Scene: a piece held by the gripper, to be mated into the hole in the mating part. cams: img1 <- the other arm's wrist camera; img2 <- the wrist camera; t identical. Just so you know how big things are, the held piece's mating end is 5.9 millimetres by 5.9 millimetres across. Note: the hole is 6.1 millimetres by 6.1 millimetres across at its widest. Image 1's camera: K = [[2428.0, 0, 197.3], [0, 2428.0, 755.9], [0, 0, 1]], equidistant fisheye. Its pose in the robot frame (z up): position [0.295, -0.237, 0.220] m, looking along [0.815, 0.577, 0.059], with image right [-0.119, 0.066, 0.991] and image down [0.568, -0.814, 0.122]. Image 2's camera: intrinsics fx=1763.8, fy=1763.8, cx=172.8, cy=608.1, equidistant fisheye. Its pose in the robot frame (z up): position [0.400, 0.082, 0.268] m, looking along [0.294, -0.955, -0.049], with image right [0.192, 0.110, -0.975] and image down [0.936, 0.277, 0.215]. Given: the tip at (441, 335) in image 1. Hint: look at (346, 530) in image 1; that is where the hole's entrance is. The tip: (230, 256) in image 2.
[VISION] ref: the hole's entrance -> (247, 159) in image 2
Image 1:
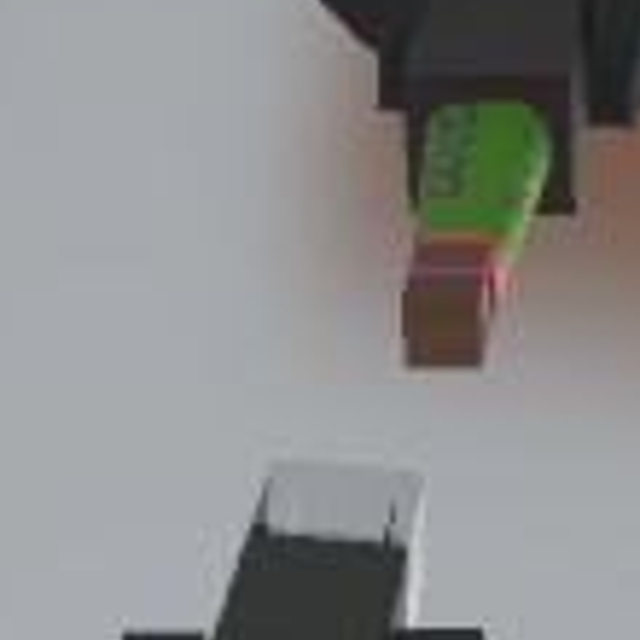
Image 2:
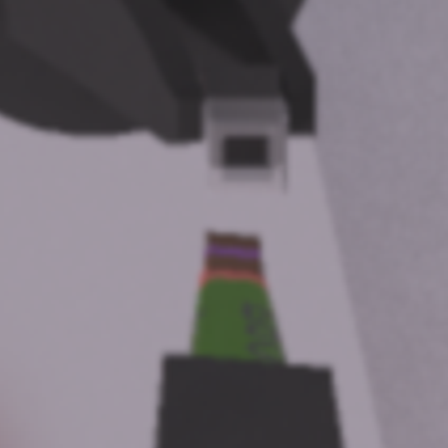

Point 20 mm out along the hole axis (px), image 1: (383, 391)
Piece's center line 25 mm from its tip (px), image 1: (473, 205)
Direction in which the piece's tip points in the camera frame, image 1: [-0.20, 0.58, -0.79]
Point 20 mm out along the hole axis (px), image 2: (255, 221)
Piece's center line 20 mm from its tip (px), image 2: (234, 336)
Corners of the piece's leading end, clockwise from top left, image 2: (205, 229), (260, 234), (254, 283), (200, 279)
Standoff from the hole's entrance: 29.9 mm
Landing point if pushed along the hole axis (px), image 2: (222, 158)
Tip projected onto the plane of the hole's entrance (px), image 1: (394, 534)
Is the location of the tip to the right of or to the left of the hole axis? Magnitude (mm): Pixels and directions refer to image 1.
Right, 3.1 mm
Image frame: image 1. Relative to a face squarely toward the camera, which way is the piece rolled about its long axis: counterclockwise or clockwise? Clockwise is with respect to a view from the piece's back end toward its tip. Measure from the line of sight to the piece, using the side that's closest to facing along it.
Clockwise
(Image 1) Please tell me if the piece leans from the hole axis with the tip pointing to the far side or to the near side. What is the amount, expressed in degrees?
Far side, 1°
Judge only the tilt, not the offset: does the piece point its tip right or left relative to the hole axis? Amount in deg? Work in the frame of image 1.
0°
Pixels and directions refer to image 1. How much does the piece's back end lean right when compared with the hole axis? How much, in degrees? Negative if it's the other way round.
0
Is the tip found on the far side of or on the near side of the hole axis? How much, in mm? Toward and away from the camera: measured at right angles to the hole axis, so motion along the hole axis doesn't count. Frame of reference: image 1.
Near side, 0.6 mm
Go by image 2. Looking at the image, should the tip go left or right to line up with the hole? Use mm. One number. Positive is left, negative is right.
-3.1
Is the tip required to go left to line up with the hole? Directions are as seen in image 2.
No
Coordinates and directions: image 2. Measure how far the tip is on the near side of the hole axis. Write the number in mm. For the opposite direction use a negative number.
0.3
